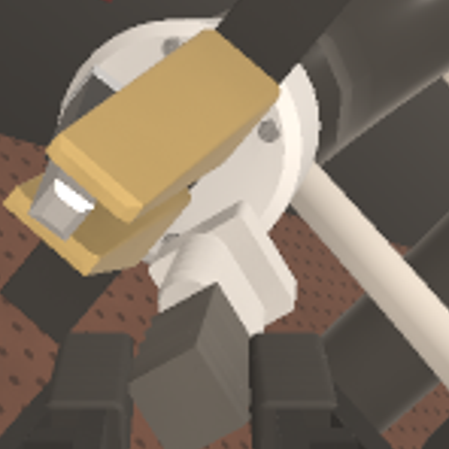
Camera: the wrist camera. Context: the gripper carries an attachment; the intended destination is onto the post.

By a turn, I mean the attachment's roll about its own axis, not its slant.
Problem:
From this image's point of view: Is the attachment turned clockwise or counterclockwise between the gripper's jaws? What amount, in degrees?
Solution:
Counterclockwise, 32°
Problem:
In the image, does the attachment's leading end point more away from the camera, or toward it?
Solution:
Away
